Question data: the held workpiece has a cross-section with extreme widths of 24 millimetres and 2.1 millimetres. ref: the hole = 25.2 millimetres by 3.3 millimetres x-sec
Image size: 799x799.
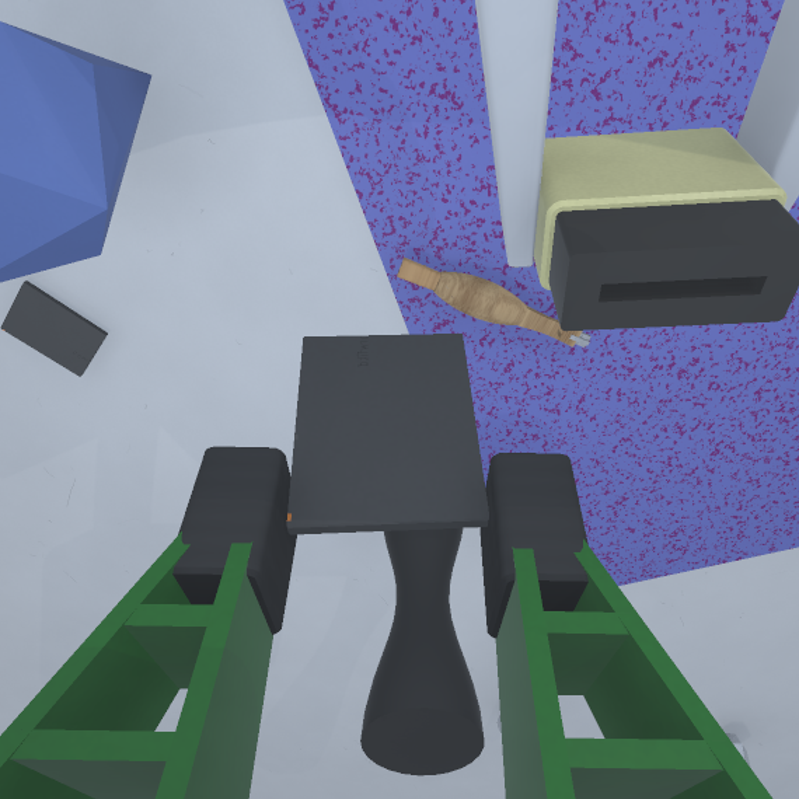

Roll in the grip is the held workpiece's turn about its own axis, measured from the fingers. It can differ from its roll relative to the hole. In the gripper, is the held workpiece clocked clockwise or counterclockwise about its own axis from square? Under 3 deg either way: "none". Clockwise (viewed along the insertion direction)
none

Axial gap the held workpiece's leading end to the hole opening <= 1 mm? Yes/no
No
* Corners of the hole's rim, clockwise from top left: (601, 284), (767, 276), (759, 294), (598, 302)
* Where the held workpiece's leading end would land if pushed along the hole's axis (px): (386, 306)
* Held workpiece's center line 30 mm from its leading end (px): (388, 512)

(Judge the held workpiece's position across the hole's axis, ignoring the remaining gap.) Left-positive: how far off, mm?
45.4 mm

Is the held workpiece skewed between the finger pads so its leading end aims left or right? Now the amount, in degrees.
Left, 4 deg

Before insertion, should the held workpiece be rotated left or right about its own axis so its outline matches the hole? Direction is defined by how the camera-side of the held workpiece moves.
Left

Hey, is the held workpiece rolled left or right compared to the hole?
Right
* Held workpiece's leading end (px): (383, 339)
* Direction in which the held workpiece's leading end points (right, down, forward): [-0.06, -0.80, 0.60]
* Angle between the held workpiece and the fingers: 6 deg
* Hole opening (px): (681, 289)

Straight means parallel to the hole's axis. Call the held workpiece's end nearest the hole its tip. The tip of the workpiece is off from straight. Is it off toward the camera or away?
toward

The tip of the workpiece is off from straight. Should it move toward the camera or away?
away
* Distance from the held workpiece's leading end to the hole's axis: 46.7 mm
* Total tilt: 8 deg
